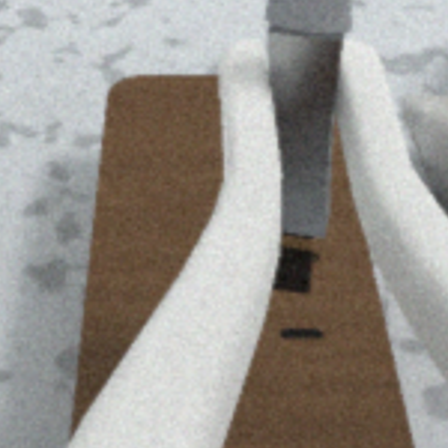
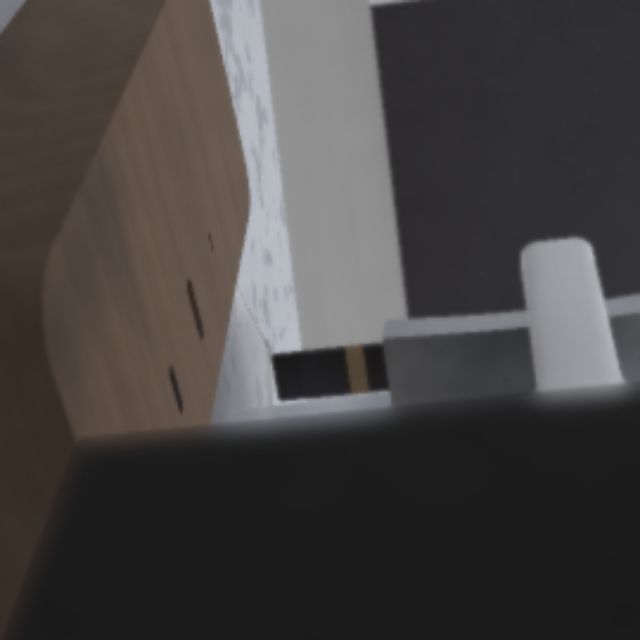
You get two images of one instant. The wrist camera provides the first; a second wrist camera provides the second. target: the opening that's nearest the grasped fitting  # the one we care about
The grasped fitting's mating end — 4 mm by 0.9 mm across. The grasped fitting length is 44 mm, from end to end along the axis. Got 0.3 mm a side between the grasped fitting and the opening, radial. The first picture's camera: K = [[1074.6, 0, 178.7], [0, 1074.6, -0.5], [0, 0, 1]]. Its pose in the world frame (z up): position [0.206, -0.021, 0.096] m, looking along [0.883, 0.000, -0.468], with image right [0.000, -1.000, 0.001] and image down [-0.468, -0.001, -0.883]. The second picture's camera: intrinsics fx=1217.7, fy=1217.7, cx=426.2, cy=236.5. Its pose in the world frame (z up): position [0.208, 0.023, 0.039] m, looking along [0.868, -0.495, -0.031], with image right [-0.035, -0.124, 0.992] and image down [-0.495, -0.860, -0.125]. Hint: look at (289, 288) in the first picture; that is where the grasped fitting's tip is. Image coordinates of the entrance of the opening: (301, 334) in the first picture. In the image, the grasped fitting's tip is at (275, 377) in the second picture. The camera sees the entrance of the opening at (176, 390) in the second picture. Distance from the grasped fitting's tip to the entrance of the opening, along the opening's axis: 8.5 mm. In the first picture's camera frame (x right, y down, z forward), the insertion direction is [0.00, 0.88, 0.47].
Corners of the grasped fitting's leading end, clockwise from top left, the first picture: (270, 282), (310, 289), (309, 295), (268, 288)
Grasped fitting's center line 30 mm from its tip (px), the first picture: (308, 21)
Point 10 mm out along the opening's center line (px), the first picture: (307, 258)
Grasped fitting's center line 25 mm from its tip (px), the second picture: (601, 344)
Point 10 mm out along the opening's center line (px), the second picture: (300, 374)
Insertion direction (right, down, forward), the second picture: [-0.99, 0.12, 0.03]
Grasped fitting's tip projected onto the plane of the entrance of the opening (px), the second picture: (165, 391)
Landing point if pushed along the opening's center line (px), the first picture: (285, 353)
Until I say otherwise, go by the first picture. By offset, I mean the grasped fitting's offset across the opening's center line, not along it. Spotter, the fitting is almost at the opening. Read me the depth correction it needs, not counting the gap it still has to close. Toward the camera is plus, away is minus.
-3 mm
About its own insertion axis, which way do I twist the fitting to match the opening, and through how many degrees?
Counterclockwise, through 14 degrees.
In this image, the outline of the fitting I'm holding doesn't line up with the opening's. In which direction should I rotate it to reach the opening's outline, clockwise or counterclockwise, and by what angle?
Counterclockwise, 14°.
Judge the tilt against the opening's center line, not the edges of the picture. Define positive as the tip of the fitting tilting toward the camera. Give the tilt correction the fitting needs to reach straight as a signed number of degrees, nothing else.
2
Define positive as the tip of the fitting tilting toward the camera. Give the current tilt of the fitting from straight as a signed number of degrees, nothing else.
-2
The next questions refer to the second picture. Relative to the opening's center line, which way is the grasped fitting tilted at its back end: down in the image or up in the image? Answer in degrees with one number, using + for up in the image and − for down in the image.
-1
